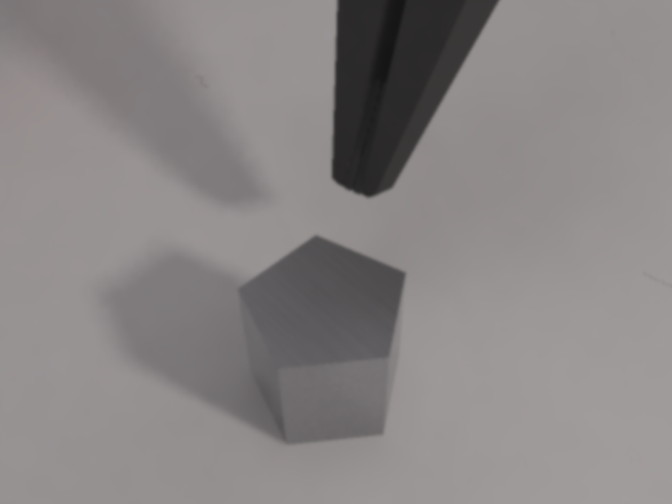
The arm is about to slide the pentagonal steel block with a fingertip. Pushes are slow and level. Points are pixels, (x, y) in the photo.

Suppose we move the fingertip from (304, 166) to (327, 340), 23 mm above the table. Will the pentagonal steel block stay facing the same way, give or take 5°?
Yes.

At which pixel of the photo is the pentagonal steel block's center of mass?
(326, 345)

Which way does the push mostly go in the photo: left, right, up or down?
down
